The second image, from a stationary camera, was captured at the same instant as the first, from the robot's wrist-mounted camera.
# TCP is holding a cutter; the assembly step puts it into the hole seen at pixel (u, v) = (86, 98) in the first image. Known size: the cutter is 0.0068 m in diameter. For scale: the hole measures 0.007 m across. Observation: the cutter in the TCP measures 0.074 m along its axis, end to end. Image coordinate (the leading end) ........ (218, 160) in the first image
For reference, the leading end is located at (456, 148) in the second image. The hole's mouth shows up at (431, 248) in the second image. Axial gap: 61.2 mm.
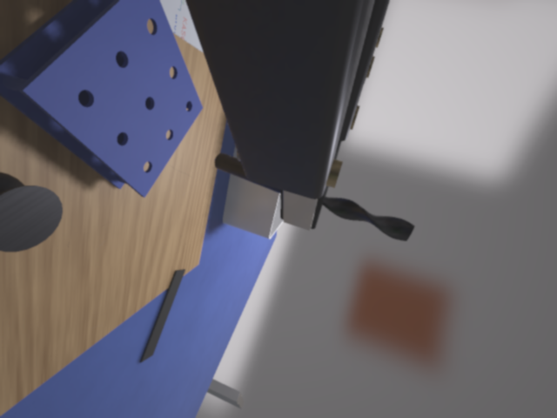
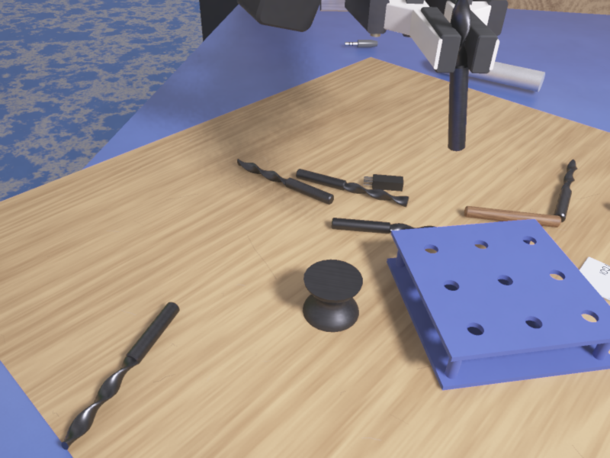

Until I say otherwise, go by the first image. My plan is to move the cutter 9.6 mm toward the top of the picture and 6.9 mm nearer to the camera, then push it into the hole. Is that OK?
Not yet. Swing the cutter's rear end 4° toward the top of the picture and 9° further from the camera, pivoting on its leading end. Then make that move, and slide it straight in.
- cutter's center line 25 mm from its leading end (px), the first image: (272, 180)
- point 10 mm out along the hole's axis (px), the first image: (105, 103)
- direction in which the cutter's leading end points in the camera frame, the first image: [-0.87, -0.36, 0.33]
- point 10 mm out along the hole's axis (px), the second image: (434, 232)
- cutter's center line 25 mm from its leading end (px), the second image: (458, 86)
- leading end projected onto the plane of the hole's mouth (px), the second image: (430, 264)
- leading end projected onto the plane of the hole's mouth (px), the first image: (97, 124)
